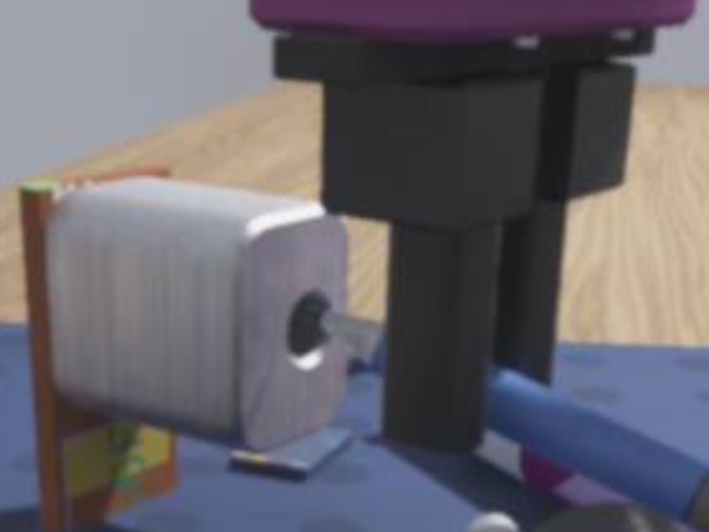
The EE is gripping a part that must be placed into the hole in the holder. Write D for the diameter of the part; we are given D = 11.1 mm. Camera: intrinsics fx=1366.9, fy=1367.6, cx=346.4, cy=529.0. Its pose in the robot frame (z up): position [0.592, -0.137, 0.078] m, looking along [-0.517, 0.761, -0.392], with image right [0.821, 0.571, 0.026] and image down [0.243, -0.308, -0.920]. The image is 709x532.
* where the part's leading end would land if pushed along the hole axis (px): (296, 307)
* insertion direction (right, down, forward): [-0.82, -0.24, 0.52]
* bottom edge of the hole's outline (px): (303, 361)
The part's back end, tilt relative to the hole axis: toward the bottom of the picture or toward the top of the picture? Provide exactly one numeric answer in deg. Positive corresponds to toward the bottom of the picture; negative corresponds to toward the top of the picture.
12
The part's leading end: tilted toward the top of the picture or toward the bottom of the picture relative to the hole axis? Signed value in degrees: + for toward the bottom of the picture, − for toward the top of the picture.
-12
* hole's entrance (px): (310, 328)
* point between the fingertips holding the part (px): (467, 419)
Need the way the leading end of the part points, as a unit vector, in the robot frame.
[-0.97, -0.05, 0.24]
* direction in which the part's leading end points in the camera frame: [-0.82, -0.44, 0.37]
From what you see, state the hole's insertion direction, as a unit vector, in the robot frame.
[-1.00, 0.00, 0.00]
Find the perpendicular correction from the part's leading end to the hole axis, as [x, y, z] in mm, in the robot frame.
[0.0, 4.7, -5.1]
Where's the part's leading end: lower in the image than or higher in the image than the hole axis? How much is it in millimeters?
higher, 3.5 mm
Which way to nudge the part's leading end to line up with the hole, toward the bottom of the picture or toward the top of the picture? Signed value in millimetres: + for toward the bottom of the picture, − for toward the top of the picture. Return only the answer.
3.5
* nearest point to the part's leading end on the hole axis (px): (320, 330)
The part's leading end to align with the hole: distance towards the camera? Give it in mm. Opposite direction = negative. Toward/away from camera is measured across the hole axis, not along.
-6.0
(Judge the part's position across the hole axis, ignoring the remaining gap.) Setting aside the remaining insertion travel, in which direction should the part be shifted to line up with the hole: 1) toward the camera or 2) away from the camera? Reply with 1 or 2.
2
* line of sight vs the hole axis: 55°
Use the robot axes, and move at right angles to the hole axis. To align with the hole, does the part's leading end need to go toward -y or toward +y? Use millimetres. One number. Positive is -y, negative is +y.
-4.7
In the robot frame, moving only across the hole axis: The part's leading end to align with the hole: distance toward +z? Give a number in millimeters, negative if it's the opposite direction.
-5.1
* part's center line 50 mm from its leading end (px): (534, 418)
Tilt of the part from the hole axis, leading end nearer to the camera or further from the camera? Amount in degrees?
nearer, 7°
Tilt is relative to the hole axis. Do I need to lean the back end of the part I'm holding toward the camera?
Yes.
